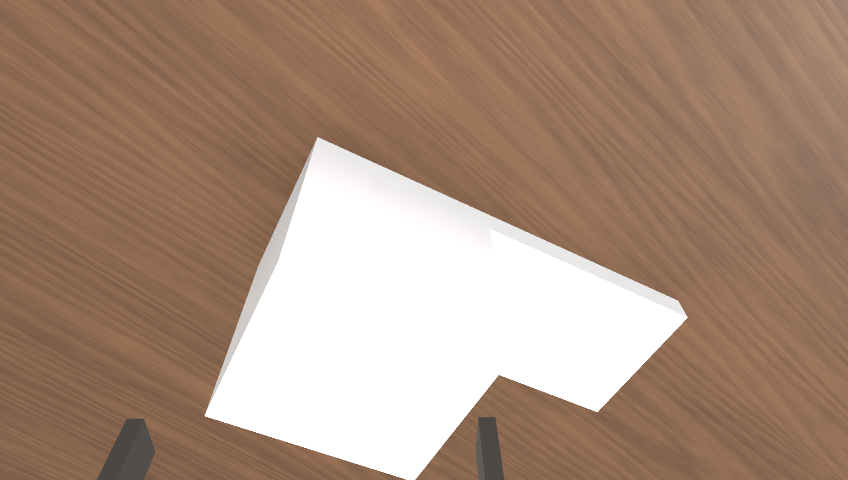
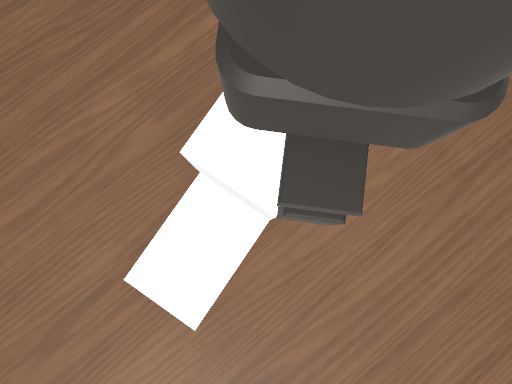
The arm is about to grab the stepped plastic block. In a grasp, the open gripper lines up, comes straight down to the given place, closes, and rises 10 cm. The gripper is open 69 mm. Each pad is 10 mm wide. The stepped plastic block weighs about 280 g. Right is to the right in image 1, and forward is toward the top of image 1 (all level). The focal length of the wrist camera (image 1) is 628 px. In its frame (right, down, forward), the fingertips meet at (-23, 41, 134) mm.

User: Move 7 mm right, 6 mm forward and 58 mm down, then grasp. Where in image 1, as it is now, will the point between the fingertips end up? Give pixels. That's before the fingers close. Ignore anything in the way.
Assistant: (362, 253)

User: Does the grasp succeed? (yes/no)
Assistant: no

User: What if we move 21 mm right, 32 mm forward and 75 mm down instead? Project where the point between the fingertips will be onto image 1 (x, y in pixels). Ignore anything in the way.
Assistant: (412, 147)
